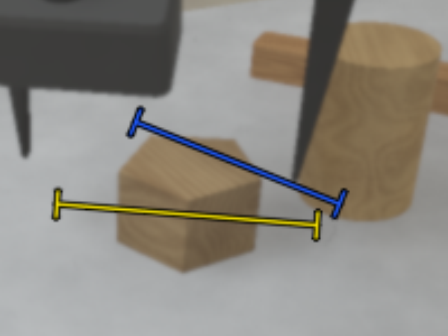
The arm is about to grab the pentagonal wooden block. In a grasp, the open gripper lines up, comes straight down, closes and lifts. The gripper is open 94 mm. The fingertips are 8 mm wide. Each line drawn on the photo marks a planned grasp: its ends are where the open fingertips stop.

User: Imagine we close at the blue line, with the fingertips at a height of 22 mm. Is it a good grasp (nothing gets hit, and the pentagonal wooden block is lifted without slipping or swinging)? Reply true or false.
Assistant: false
